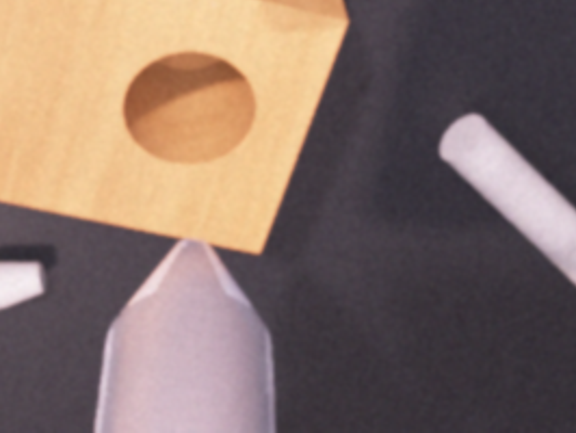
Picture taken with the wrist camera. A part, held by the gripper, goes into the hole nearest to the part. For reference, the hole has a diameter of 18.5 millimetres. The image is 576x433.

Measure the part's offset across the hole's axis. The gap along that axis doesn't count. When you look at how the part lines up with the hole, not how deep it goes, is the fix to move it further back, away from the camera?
Yes

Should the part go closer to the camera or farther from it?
Farther

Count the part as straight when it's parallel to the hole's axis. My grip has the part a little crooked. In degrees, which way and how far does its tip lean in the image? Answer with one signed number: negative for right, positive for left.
-2°

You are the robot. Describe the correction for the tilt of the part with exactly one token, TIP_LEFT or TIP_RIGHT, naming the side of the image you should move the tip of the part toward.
TIP_LEFT

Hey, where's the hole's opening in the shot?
x=189, y=109

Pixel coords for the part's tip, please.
x=193, y=252

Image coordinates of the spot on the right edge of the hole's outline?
x=256, y=107

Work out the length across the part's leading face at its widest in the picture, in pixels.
37

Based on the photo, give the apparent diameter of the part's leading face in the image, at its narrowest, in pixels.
29

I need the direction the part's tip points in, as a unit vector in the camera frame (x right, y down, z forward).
[-0.02, -0.41, 0.91]

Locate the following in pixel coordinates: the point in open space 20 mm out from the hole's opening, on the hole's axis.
x=191, y=199

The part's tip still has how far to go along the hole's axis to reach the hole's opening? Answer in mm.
30.8 mm

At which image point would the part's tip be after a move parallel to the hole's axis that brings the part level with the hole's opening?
x=189, y=104

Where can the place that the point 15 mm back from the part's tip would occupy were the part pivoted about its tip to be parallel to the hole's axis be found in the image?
x=195, y=349

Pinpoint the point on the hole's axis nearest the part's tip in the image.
x=192, y=258

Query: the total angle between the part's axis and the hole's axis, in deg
2
